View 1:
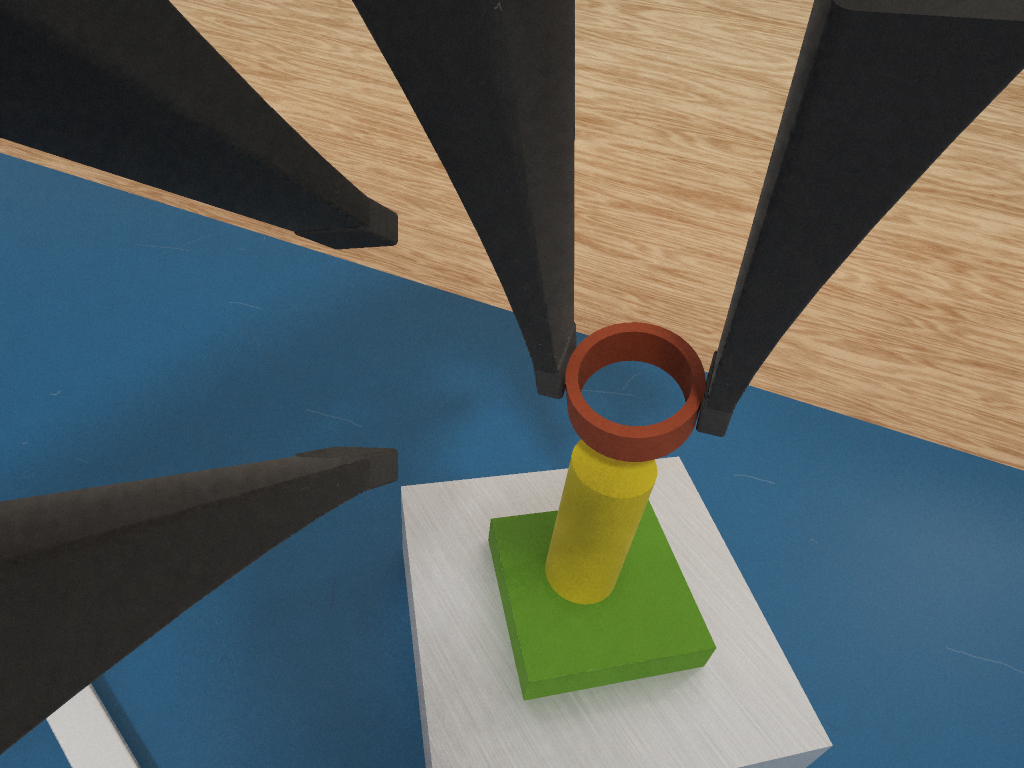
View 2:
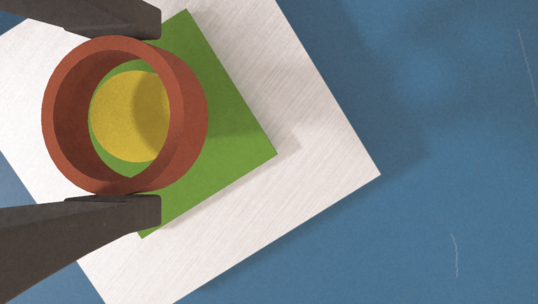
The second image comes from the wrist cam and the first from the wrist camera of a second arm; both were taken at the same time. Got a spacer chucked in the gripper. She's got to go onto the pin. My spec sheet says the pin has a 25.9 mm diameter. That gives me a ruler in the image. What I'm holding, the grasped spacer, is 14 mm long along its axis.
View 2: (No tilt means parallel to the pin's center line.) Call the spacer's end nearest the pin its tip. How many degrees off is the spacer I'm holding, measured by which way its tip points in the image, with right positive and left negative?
18.4°
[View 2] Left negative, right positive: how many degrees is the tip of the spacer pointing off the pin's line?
18.4°
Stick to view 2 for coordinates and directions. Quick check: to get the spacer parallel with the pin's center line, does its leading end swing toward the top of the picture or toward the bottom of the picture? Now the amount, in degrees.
up, 5.7 deg
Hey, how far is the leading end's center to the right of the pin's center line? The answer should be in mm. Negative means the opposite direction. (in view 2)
4.7
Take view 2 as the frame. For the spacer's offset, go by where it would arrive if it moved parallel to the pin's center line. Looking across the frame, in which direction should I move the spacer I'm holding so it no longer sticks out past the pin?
To the left.
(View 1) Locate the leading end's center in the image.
[631, 404]
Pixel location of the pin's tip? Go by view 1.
[614, 463]
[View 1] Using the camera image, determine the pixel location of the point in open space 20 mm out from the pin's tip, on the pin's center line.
[629, 416]
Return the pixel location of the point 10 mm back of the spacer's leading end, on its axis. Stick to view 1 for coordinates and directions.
[633, 385]
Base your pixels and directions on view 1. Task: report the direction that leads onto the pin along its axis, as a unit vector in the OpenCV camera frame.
[-0.10, 0.74, 0.67]
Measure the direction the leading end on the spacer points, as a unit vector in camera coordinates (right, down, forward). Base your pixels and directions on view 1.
[0.11, 0.53, 0.84]
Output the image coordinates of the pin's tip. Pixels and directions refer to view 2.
[136, 116]
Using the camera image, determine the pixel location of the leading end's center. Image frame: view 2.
[140, 119]
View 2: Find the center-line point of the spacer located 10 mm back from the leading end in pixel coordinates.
[119, 116]
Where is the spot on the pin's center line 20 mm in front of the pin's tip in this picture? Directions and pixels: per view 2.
[121, 120]
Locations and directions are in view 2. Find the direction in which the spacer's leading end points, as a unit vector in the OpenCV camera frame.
[0.28, 0.00, 0.96]
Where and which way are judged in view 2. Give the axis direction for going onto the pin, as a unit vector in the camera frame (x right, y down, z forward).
[-0.04, -0.10, 0.99]
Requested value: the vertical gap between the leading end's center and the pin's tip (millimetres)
20.5 mm
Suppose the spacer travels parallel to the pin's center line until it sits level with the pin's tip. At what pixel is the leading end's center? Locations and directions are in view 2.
[153, 115]
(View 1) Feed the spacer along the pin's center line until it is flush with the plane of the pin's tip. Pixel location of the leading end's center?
[616, 452]
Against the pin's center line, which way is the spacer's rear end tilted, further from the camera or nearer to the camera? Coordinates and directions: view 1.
nearer
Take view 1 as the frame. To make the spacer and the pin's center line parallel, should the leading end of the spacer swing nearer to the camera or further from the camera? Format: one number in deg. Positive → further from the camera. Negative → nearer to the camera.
-18.5
